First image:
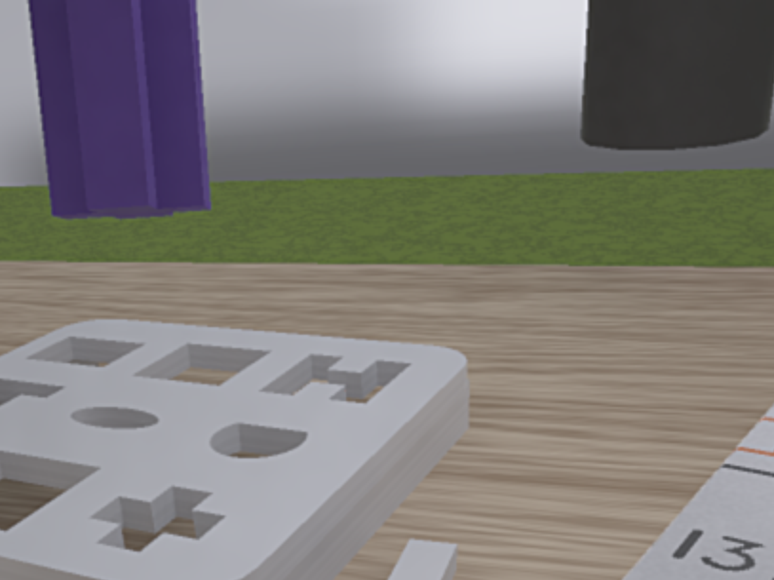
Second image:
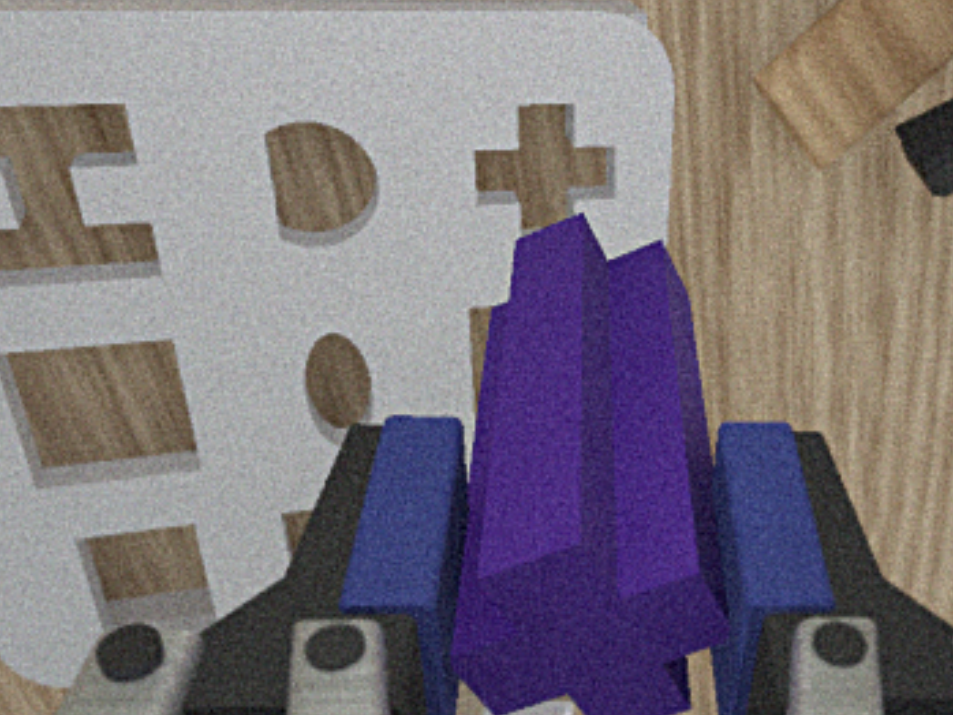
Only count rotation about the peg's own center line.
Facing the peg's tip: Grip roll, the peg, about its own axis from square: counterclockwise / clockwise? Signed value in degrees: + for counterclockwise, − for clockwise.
-27
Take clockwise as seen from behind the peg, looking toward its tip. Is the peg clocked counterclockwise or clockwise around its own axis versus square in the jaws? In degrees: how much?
counterclockwise, 27°
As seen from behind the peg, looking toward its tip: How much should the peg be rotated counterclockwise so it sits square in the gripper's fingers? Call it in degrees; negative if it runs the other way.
-27
